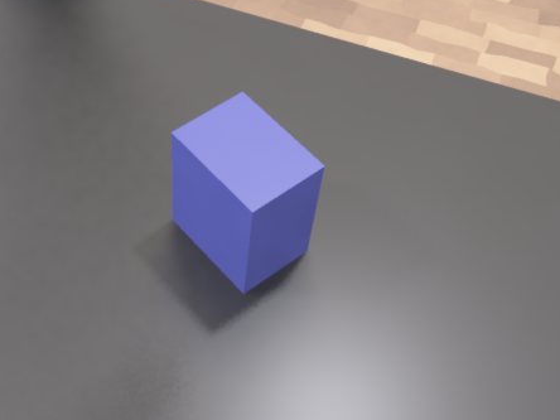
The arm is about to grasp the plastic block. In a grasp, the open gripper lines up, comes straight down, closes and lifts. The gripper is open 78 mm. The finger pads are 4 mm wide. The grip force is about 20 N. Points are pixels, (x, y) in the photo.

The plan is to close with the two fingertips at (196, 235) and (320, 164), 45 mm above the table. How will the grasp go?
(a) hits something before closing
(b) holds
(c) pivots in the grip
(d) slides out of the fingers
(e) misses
b
